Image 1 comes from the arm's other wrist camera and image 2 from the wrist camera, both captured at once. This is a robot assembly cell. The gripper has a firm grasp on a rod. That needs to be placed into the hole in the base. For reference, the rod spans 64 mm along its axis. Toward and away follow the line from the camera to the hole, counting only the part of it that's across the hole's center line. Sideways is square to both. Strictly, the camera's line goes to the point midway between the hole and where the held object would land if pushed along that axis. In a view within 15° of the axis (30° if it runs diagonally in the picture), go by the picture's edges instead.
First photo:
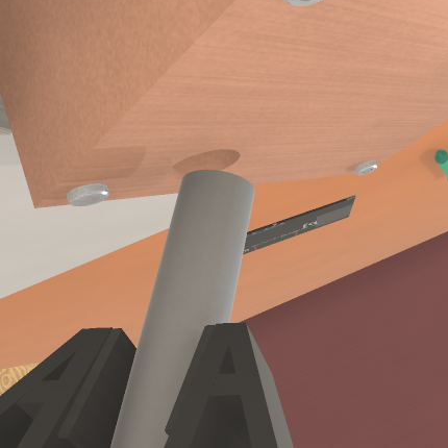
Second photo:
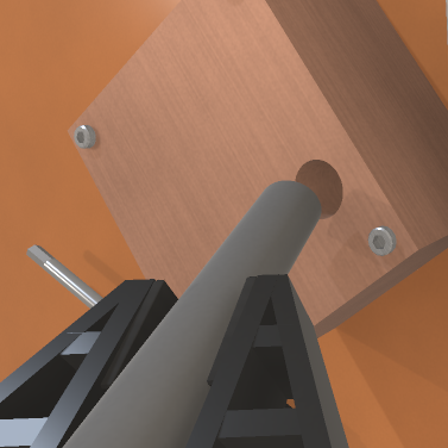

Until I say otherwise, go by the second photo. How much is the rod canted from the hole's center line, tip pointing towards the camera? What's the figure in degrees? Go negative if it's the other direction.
-16.3

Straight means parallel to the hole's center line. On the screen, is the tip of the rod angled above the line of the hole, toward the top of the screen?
Yes

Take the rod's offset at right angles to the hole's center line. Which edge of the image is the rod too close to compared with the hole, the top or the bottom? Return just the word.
bottom

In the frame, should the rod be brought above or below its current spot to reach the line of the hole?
Above

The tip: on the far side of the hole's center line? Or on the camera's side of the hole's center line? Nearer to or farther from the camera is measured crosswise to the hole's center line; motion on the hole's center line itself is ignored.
Far side
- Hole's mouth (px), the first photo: [204, 164]
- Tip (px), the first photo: [219, 186]
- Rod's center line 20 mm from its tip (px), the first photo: [193, 297]
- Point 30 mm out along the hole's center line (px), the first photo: [260, 321]
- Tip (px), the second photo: [290, 206]
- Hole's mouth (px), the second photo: [318, 189]
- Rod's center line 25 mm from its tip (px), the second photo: [234, 290]
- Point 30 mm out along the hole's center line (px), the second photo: [184, 223]
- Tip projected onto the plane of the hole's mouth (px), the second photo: [311, 201]
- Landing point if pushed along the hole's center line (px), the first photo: [208, 157]

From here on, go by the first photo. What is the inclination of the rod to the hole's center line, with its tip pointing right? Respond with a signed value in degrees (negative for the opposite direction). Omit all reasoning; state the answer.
26.3
